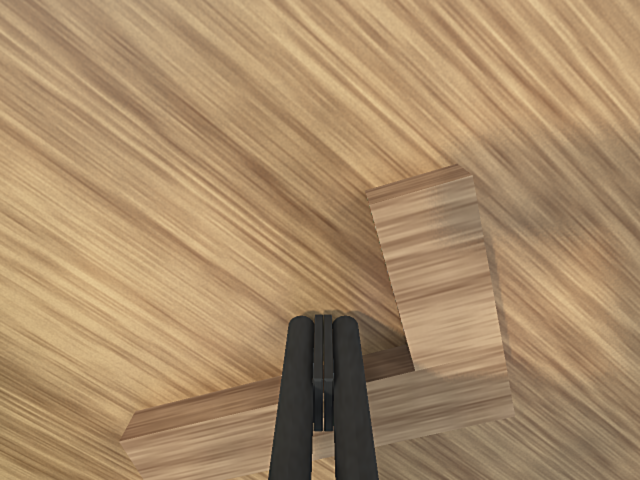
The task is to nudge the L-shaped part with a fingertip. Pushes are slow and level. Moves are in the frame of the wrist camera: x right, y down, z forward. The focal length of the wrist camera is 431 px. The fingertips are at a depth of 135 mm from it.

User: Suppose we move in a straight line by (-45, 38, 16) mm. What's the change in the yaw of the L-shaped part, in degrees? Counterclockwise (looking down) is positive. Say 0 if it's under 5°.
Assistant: 12
